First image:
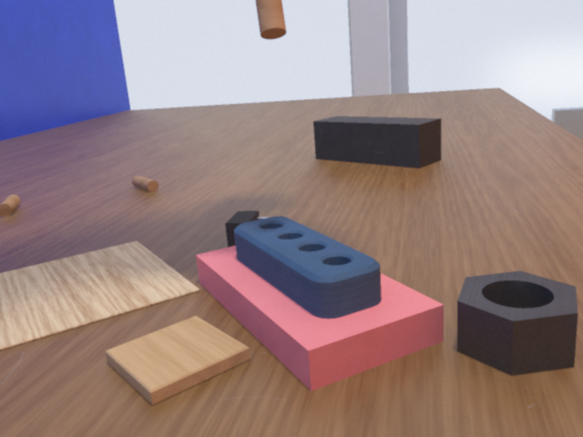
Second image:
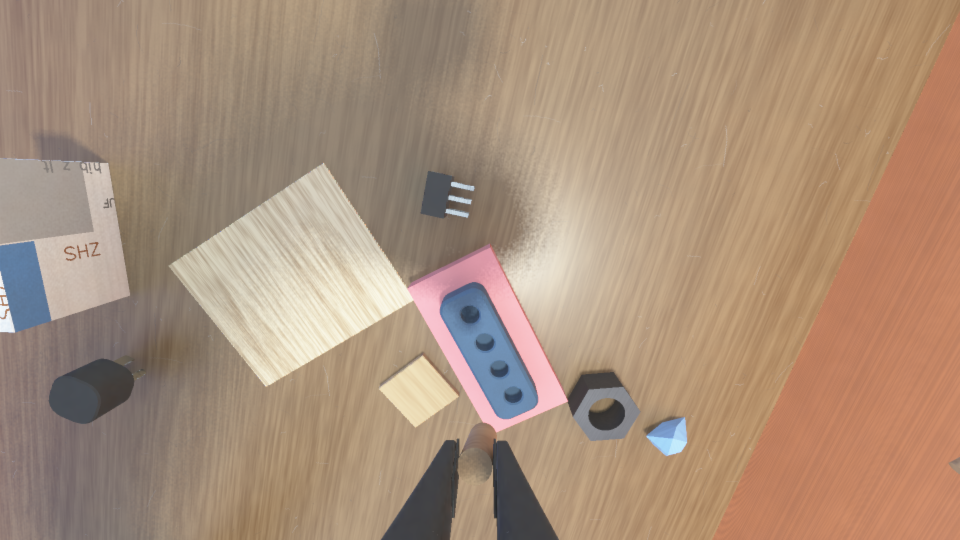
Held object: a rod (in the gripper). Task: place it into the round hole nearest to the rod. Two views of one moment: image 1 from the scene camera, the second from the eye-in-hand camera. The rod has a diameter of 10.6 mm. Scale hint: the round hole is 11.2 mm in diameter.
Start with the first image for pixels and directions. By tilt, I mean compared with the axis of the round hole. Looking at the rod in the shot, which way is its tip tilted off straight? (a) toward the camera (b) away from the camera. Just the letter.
a
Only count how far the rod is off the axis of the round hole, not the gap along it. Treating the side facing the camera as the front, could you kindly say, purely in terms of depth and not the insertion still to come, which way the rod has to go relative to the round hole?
Toward the back
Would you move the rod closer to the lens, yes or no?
No
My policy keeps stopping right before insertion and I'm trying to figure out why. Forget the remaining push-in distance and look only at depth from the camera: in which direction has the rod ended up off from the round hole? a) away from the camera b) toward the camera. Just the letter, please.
b
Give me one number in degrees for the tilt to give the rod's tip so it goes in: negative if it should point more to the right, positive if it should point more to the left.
+3°
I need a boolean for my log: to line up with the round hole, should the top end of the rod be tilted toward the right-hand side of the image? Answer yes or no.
yes
